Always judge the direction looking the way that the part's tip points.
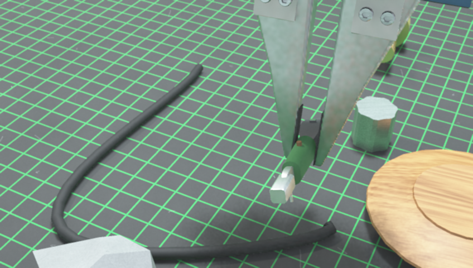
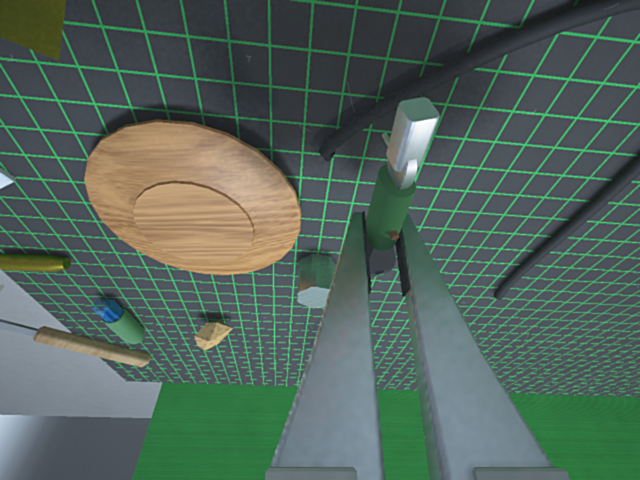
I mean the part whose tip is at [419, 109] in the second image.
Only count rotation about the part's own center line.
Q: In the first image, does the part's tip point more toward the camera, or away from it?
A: Toward
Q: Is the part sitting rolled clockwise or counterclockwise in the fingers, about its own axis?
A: Clockwise
